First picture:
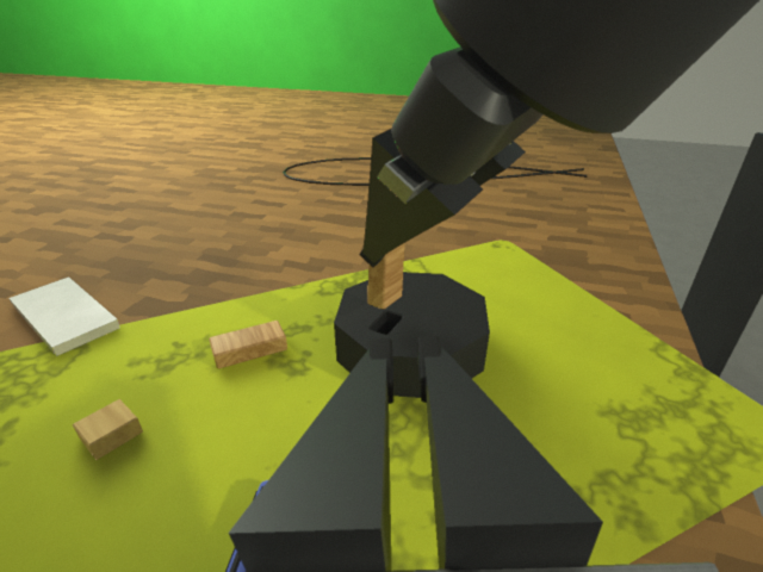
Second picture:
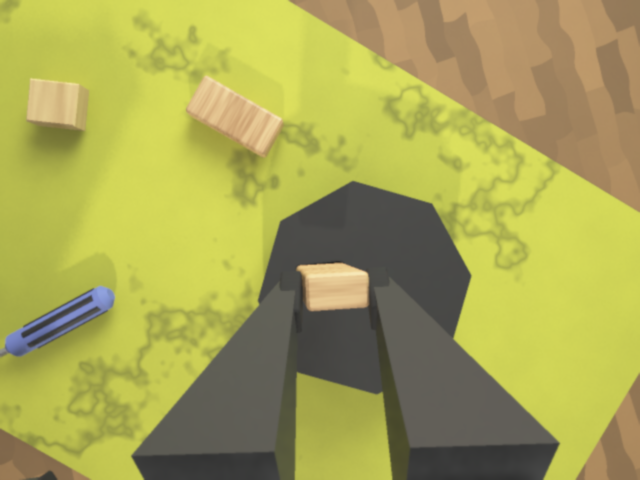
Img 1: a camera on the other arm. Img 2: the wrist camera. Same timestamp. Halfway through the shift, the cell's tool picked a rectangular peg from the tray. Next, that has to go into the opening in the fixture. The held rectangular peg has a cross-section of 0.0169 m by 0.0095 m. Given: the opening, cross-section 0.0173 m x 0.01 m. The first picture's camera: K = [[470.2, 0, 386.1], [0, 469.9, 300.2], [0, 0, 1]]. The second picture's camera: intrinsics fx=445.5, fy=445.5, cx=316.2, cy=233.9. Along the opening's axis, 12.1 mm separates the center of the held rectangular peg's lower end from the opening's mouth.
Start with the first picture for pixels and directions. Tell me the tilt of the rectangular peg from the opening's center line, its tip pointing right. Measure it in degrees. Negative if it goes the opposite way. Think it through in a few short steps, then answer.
Tip at (385, 300)
20 mm back along its center line: (386, 261)
If it were straight, that would be at (384, 263)
The difference has a component of 1.6 px right
At about 2.23 px/mm, that's 1.6 / 2.23 = 0.7 mm
Its tail end leans asin(0.7 / 20) = 2° that way, so its tip points left
=> -2
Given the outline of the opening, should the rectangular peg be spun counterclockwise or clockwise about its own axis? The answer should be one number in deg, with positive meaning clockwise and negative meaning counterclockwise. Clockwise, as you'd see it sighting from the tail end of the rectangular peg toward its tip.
-4
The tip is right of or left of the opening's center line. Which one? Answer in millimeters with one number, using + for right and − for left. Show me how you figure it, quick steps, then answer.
Tip at (385, 300), opening at (386, 322)
Gap along the axis ≈ 12.1 mm
Pushed straight in, it lands at (385, 321)
Its miss has a component of 1.6 px left
Scale that way ≈ 2.07 px/mm
Offset = 1.6 / 2.07 = 0.8 mm
=> -0.8
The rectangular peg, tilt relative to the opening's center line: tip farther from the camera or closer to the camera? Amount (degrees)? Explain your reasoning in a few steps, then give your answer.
If it were straight, the rectangular peg would be seen about 57° from end-on
It's seen about 62° from end-on
Its tail end leans 62 - 57 = 5° farther from the camera, so its tip points closer to the camera
=> closer, 5°
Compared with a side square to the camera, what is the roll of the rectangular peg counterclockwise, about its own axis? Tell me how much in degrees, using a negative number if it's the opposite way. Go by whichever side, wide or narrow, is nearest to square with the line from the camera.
-31
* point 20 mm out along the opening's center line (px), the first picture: (386, 286)
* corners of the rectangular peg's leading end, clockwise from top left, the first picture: (368, 304), (386, 292), (400, 296), (383, 309)
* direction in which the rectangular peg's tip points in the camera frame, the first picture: [-0.04, 0.88, 0.47]
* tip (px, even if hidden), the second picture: (321, 278)
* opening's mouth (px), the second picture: (320, 276)
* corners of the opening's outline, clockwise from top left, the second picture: (296, 266), (342, 260), (345, 287), (299, 292)
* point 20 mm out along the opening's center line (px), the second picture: (322, 283)
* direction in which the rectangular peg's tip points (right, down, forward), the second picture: [-0.11, 0.00, 0.99]
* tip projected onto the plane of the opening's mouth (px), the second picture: (320, 274)
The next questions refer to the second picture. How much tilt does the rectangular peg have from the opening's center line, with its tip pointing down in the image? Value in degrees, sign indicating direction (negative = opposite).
1
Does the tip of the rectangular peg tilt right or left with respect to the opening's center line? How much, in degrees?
left, 5°
